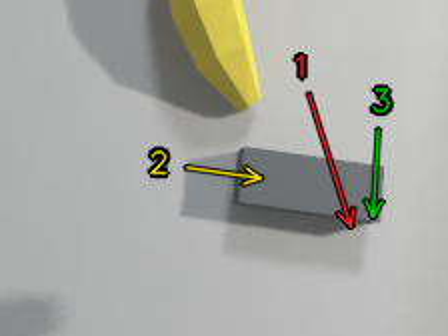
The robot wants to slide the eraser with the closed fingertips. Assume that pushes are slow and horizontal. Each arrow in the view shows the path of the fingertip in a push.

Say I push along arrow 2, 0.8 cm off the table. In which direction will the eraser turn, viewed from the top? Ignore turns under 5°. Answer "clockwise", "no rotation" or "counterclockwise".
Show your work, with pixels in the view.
The push goes from (186, 167) to (260, 178).
In the view, it goes mostly right.
The center of mass is at (307, 185).
The push's line passes through the center of mass.
Pushing right, through the center of mass, slides it with almost no turn.
Answer: no rotation
